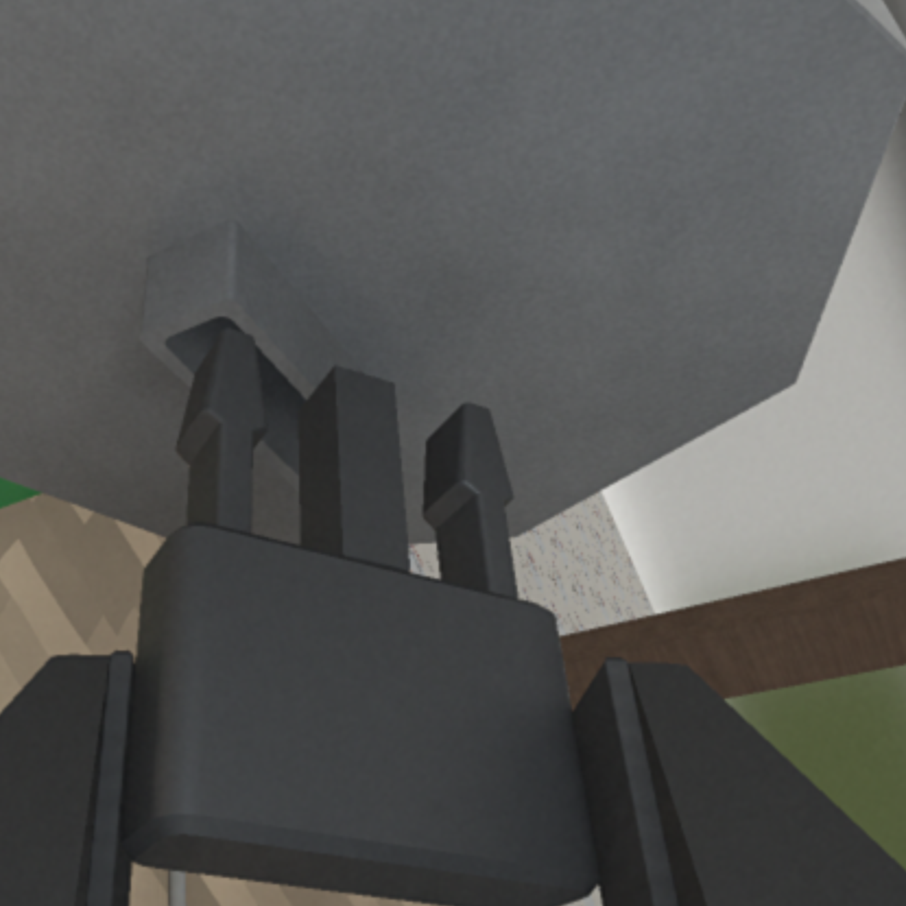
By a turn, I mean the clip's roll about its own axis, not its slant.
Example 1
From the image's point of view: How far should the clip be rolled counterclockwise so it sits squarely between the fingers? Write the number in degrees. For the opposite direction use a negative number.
24.0
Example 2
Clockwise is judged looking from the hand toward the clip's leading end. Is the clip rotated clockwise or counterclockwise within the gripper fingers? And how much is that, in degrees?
24.0° clockwise
